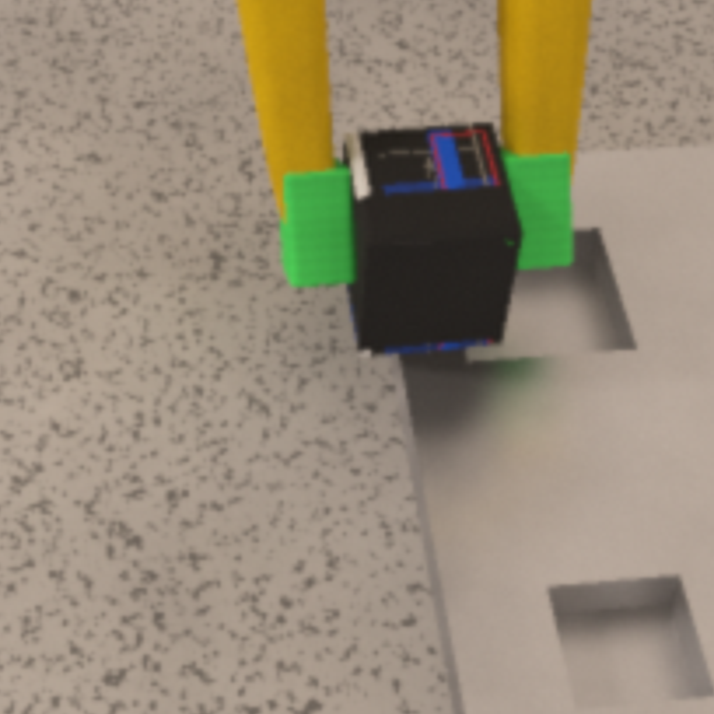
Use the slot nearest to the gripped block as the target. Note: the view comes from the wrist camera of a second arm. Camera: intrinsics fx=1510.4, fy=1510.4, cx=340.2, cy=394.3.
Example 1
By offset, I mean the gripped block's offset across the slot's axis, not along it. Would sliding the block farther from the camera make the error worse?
No

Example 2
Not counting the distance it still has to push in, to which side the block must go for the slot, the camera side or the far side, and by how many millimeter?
To the far side, 6.1 mm.

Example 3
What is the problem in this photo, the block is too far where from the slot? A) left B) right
A

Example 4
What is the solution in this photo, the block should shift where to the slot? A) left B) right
B

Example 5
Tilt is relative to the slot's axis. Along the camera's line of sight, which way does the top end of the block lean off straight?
Toward the camera
